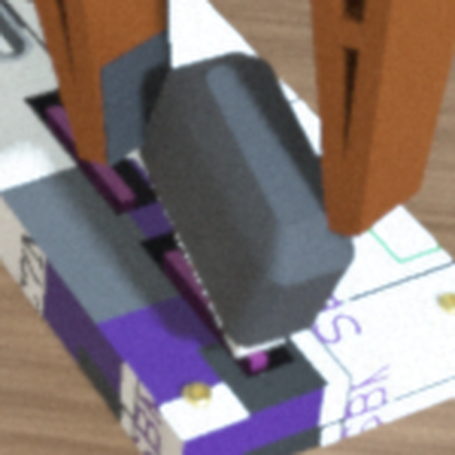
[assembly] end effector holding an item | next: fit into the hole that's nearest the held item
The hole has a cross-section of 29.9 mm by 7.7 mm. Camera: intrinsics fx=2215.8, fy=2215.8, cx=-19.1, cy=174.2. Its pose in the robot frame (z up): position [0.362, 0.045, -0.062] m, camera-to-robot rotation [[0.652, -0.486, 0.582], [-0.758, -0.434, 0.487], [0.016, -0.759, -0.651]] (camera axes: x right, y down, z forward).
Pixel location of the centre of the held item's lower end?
(213, 255)
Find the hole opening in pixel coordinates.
(215, 299)
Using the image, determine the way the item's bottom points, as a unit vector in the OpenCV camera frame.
[-0.16, 0.51, 0.85]
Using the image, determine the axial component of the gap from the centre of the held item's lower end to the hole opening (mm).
10.3
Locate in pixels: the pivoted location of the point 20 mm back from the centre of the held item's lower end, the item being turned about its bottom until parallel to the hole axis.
(226, 141)
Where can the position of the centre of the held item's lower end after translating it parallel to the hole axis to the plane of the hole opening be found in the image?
(207, 310)
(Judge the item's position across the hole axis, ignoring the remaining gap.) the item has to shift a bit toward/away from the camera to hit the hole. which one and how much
away, 2.4 mm
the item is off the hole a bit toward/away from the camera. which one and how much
toward, 2.4 mm
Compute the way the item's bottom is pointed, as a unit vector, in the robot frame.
[0.15, 0.31, -0.94]
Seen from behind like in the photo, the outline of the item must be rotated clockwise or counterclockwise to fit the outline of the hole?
counterclockwise
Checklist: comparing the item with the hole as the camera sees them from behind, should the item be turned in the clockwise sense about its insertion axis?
No
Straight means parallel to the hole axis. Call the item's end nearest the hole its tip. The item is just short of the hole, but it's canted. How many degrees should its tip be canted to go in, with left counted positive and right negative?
-11°
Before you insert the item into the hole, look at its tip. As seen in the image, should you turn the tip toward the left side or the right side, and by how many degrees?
The right side, 11 degrees
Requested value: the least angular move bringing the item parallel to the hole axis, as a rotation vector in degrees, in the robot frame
[-18, 9, 0]
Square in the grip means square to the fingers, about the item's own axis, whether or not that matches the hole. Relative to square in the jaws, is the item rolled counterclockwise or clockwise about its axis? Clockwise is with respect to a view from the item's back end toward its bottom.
Clockwise
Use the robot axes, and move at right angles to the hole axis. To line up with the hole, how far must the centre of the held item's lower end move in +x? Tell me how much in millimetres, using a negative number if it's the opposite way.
2.5
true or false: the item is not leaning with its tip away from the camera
false
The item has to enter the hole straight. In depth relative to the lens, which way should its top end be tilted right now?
Away from the lens
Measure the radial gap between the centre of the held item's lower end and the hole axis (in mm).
2.6
